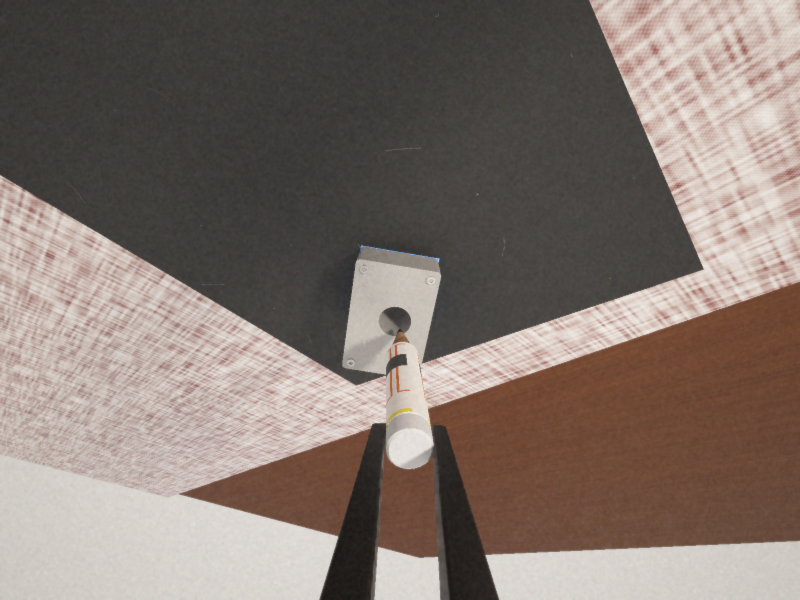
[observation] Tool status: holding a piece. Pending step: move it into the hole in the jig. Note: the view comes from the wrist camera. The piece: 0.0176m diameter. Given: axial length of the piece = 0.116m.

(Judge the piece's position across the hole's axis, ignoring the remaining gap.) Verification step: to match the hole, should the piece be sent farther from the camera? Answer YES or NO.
NO

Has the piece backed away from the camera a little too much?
Yes

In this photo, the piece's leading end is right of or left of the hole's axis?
Right

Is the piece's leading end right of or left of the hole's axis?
Right

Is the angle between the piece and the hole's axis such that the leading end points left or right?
Left

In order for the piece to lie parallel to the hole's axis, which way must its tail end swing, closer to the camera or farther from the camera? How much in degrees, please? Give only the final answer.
Farther, 5°

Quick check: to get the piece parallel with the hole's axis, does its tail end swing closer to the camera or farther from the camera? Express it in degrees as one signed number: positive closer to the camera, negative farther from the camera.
-5
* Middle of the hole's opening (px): [394, 321]
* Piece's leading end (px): [399, 330]
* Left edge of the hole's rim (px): [378, 320]
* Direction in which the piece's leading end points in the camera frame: [-0.03, -0.31, 0.95]
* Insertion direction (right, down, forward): [0.02, -0.39, 0.92]
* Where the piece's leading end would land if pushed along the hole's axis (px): [400, 328]
